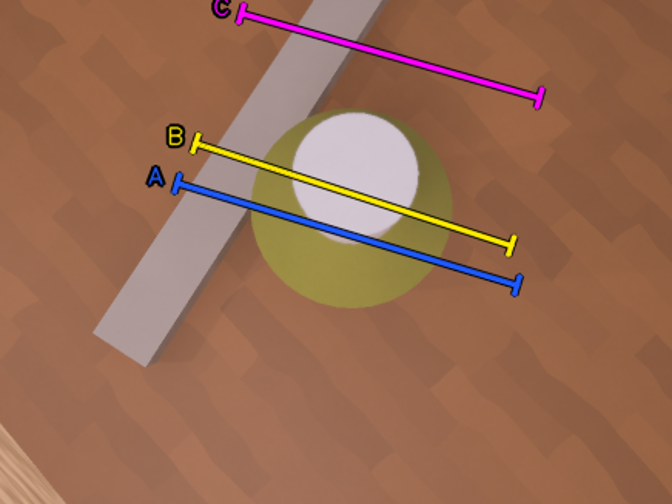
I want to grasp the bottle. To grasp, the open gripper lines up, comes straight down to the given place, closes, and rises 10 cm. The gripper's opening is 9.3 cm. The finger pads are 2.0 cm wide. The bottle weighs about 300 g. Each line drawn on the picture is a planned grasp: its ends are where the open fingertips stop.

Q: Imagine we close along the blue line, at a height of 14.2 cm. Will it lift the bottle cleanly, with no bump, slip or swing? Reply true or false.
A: true
